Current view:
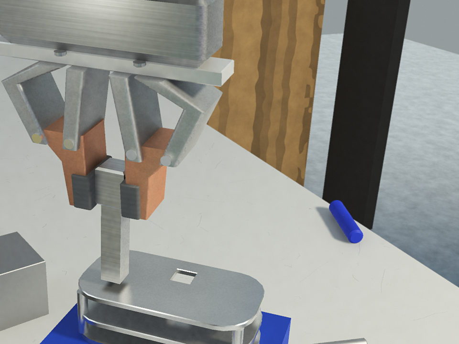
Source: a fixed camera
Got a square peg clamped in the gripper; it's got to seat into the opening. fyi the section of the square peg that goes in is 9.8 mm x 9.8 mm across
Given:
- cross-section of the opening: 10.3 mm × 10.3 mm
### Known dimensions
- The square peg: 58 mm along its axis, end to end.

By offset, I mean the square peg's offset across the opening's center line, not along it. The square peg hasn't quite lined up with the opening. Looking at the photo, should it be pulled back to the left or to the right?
It should be pulled back to the right.
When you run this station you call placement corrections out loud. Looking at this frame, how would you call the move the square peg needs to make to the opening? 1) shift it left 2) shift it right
2
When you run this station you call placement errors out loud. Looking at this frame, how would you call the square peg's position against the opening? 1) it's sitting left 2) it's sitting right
1
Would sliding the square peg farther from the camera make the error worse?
No
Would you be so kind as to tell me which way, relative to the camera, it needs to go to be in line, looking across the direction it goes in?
Away from the camera
